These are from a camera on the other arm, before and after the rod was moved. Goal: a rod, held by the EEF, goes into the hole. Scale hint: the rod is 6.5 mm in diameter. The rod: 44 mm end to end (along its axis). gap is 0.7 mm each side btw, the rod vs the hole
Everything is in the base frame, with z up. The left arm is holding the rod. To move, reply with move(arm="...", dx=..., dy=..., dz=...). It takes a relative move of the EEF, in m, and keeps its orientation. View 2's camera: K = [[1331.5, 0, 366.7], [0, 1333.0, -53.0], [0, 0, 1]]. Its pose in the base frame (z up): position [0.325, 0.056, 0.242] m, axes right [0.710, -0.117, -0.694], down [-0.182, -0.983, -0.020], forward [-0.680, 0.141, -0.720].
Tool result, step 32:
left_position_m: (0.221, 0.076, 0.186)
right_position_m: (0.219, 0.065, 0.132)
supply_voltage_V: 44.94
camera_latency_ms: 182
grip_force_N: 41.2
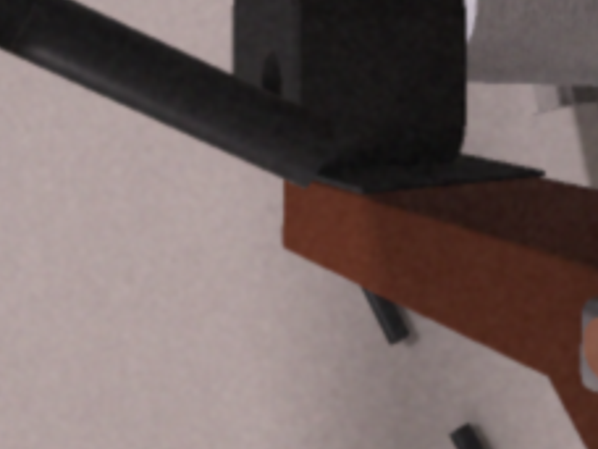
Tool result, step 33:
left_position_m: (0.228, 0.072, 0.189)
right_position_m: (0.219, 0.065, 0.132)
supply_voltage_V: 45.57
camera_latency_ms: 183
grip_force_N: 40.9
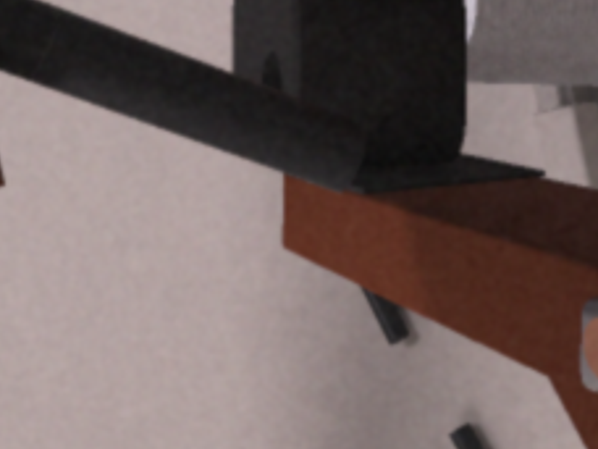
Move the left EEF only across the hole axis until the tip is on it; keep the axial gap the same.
move(arm="left", dx=-0.025, dy=0.008, dz=-0.012)
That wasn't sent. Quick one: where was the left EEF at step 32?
(0.221, 0.076, 0.186)
